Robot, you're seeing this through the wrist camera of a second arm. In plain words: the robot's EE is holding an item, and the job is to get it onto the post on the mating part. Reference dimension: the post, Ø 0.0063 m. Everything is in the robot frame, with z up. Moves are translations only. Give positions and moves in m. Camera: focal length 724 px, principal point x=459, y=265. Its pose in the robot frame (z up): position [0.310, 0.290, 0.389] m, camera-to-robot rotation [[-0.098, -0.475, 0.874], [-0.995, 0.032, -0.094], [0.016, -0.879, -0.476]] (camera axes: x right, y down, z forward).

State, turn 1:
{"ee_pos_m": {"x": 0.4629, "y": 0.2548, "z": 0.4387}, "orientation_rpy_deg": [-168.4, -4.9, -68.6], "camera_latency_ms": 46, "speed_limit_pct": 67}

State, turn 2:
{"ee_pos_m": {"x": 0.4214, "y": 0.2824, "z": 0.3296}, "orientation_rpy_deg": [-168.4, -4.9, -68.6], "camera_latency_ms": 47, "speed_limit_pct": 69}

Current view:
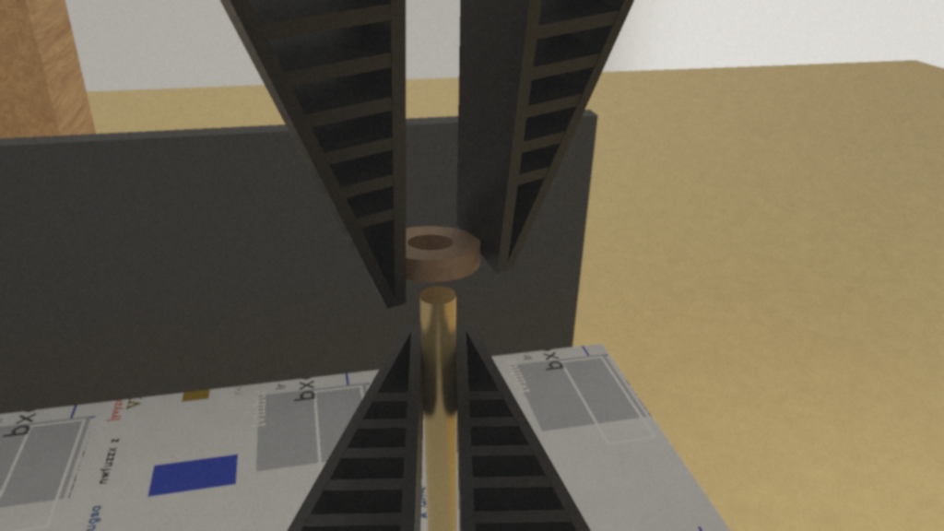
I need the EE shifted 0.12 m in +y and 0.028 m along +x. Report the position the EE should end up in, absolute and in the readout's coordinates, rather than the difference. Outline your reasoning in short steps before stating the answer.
Now at {"x": 0.4214, "y": 0.2824, "z": 0.3296}
Move by {"x": 0.0280, "y": 0.1200, "z": 0.0000}
x: 0.4214 + 0.0280 = 0.4494
y: 0.2824 + 0.1200 = 0.4024
z: 0.3296 + 0.0000 = 0.3296
Final answer: {"x": 0.4494, "y": 0.4024, "z": 0.3296}

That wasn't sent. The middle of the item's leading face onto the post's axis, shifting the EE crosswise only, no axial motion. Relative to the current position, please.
{"x": -0.0031, "y": -0.0010, "z": 0.0000}
